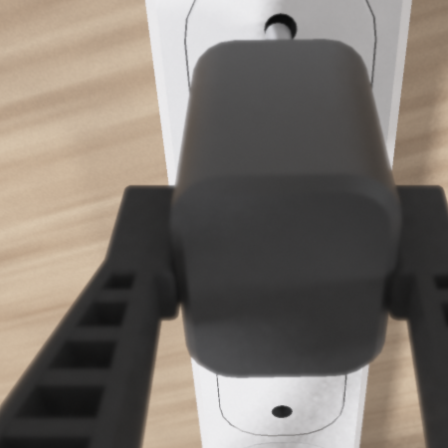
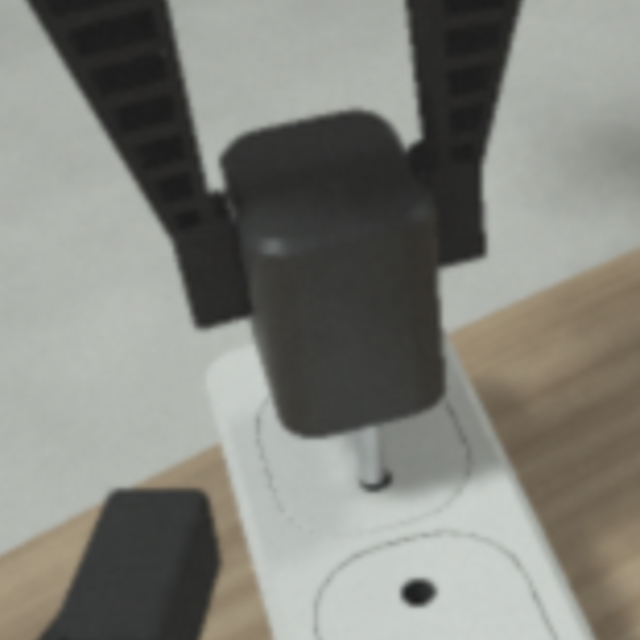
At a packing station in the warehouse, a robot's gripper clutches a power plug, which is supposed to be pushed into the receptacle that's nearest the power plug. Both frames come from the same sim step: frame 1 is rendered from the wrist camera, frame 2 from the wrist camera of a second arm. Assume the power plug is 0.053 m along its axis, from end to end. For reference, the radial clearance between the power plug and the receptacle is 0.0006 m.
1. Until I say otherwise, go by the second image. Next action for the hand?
It's lined up and straight, so push it straight in.
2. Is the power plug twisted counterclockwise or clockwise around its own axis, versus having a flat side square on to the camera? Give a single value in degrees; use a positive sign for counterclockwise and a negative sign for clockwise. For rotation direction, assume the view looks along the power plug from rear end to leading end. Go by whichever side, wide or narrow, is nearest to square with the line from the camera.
8
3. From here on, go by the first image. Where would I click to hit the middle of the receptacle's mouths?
(280, 80)
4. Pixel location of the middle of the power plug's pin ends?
(278, 85)
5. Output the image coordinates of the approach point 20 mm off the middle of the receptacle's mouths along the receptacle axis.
(283, 140)
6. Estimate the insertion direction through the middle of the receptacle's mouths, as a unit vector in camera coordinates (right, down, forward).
[-0.03, -0.65, 0.76]
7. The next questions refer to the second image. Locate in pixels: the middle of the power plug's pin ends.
(358, 438)
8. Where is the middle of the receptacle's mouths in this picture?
(360, 441)
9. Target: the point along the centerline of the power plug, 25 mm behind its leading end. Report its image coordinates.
(341, 322)
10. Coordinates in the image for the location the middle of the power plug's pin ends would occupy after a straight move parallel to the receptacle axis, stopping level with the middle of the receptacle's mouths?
(358, 443)
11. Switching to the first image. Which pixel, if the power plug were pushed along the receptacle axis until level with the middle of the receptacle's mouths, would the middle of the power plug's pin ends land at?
(278, 81)
